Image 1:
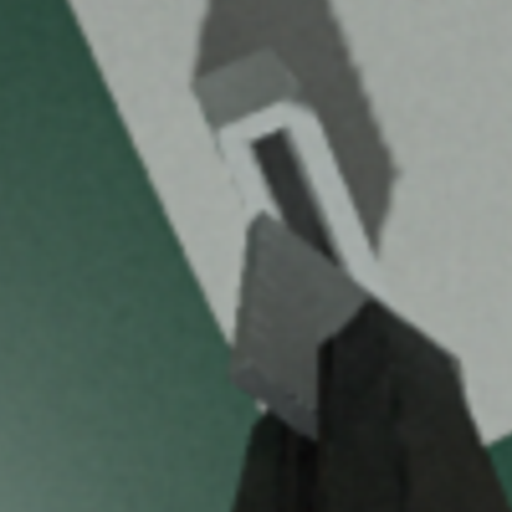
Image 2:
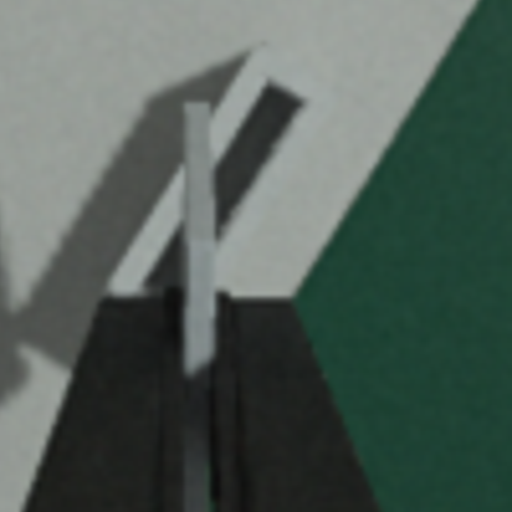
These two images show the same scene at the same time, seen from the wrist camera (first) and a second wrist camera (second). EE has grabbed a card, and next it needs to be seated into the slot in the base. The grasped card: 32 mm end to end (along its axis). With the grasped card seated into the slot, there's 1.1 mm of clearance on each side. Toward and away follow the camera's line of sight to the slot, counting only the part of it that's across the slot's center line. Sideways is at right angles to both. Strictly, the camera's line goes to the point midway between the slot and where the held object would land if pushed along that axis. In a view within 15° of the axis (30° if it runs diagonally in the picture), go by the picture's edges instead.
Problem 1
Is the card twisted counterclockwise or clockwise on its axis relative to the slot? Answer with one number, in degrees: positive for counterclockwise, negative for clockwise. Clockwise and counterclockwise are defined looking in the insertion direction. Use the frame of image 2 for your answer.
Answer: 29

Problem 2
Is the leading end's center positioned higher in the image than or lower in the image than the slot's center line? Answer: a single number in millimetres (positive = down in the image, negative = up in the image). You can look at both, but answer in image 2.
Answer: 0

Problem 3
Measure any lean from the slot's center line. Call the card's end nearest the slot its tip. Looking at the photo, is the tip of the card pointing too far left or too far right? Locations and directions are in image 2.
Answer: It's pointing too far left.

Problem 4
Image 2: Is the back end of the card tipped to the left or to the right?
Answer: right

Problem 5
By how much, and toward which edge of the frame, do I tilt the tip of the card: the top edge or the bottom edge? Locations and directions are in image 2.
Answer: 15° toward the bottom edge

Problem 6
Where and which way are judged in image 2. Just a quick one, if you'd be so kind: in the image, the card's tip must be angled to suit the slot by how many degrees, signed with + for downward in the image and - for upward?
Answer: +15°
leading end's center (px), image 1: (355, 292)
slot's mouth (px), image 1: (316, 243)
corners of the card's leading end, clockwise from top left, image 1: (262, 207), (460, 357), (446, 373), (247, 224)
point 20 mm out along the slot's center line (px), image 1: (373, 337)
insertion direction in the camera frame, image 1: [-0.28, -0.27, 0.92]
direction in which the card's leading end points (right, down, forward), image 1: [-0.01, -0.21, 0.98]
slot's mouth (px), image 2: (215, 203)
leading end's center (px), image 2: (193, 224)
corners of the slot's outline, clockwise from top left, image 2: (266, 81), (302, 103), (165, 321), (130, 299)
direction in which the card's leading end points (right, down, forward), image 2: [-0.01, -0.21, 0.98]
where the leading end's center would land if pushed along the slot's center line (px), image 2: (206, 205)
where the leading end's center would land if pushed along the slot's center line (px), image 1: (320, 234)
